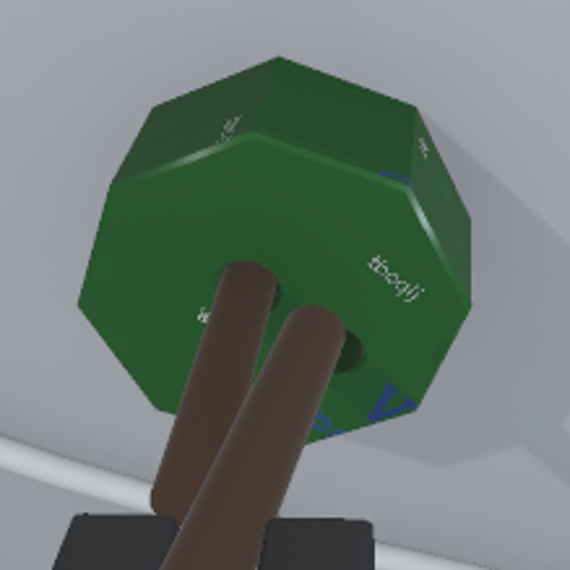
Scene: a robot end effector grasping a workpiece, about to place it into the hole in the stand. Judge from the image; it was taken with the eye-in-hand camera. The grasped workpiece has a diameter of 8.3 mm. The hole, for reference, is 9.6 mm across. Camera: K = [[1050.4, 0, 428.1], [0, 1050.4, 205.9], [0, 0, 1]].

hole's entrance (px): [332, 352]
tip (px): [314, 332]
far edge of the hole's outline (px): [328, 375]
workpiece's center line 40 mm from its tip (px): [223, 536]
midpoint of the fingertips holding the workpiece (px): [225, 539]
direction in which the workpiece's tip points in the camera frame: [0.12, -0.39, 0.91]
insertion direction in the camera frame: [0.03, -0.53, 0.85]
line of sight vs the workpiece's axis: 32°
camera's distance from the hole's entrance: 16.7 cm
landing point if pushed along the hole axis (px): [329, 252]

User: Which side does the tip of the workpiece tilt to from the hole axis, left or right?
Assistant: right

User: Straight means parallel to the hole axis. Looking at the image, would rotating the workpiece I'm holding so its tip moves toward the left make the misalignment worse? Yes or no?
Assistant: No

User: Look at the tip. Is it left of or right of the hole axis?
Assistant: left

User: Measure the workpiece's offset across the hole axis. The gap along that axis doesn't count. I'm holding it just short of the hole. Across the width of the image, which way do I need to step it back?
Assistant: To the right.

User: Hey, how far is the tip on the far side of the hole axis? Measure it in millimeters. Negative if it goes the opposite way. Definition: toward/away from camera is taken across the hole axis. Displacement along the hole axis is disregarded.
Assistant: -18.7

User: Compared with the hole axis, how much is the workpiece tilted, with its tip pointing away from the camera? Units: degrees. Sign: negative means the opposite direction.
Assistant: +8

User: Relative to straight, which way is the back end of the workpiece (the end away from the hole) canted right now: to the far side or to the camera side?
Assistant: Camera side
